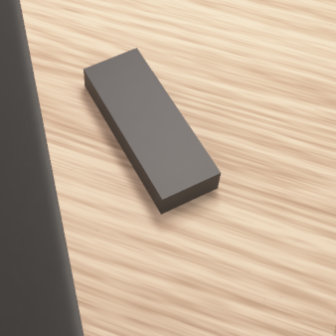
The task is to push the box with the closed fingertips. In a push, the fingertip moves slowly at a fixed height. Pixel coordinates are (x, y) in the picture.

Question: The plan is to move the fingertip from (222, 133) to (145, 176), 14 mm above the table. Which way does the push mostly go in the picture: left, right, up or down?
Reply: left

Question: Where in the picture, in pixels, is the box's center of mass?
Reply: (148, 126)

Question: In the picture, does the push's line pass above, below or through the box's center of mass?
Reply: Below it

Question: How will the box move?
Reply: It slides, and turns clockwise by about 40° (seen from above).
